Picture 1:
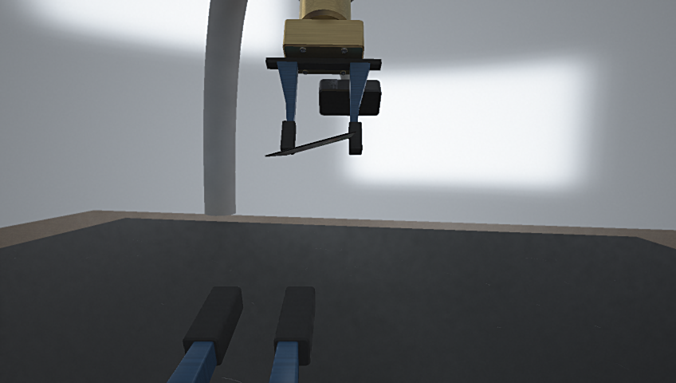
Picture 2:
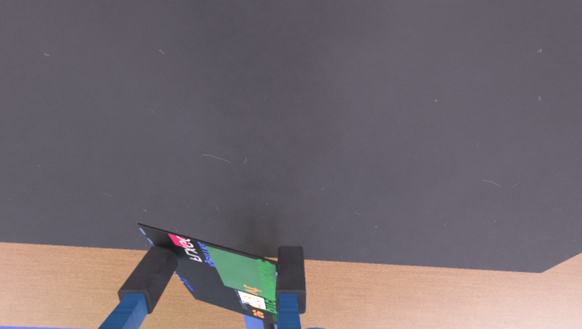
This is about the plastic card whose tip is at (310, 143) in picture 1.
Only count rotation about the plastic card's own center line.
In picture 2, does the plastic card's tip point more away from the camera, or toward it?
Away
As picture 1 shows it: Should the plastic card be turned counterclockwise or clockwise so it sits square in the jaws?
Clockwise
